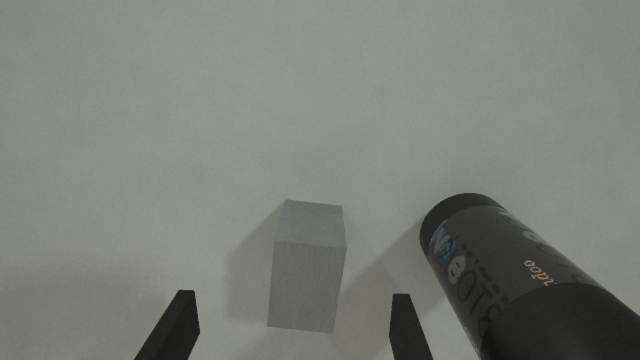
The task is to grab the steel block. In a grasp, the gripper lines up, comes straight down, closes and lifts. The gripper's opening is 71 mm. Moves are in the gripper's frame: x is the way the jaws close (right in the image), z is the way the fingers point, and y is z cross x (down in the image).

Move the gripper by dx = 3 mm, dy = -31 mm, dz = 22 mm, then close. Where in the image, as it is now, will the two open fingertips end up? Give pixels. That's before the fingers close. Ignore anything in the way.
(216, 210) and (394, 213)

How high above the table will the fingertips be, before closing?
23 mm

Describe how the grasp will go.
It's held firmly, and lifts cleanly.

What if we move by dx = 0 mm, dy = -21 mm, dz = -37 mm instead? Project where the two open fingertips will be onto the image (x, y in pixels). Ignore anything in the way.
(132, 348) and (426, 353)

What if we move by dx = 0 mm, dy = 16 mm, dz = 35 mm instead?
(227, 288) and (374, 291)

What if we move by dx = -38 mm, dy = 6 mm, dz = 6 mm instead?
(108, 311) and (288, 314)
